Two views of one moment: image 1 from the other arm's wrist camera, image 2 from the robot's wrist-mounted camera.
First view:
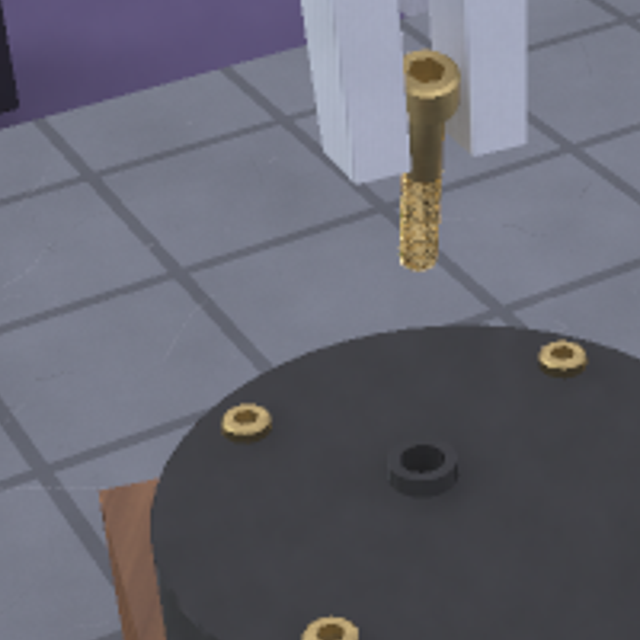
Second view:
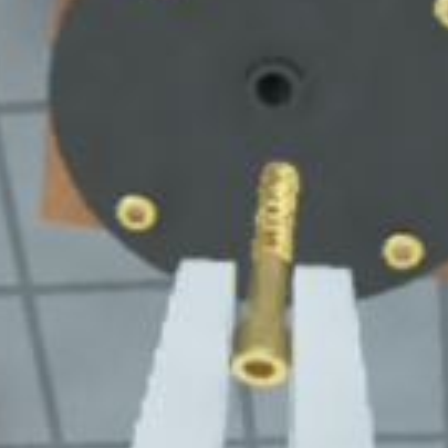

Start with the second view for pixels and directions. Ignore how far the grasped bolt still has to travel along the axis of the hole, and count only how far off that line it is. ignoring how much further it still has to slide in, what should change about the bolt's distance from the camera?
make it farther
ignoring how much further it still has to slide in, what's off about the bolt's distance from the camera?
it's too close
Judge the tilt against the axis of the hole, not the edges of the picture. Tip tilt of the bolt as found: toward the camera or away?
As found, the tip is tilted 17° toward the camera.
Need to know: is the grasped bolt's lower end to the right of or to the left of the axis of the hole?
Right
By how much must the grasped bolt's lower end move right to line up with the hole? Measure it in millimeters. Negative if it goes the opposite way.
-2
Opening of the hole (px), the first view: (422, 458)
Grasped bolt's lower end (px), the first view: (418, 257)
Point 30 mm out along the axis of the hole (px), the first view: (413, 268)
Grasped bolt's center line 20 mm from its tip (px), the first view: (423, 143)
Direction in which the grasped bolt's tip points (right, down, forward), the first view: [-0.03, 0.59, 0.80]
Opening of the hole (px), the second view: (273, 89)
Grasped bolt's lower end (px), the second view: (280, 173)
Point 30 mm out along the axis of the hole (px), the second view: (267, 190)
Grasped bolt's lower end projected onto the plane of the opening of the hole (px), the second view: (284, 76)
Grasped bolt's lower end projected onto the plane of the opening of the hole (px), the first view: (426, 445)
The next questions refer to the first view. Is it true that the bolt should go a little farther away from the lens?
No
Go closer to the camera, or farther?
Closer.
